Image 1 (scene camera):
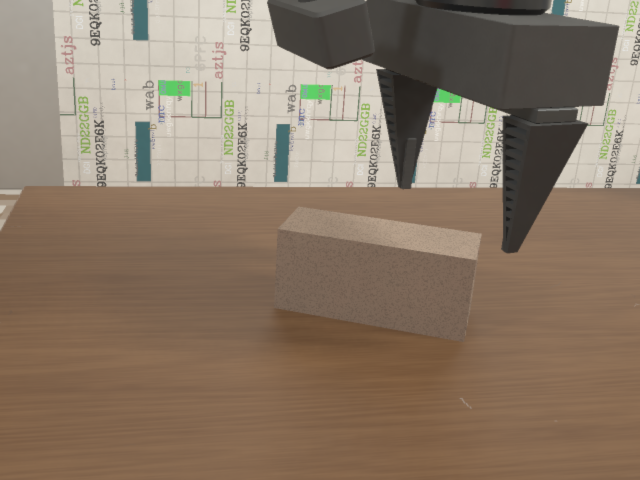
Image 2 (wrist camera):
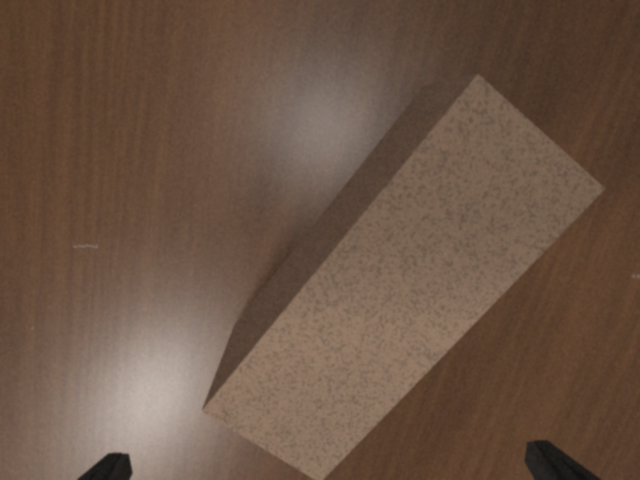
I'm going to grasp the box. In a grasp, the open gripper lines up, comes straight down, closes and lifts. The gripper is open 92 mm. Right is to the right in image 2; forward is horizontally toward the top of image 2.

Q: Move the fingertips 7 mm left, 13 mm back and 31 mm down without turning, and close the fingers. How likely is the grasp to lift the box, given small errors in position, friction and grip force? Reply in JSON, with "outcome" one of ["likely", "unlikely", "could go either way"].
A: {"outcome": "unlikely"}

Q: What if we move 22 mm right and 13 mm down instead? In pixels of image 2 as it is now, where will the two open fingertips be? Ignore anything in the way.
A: (235, 422) and (584, 412)
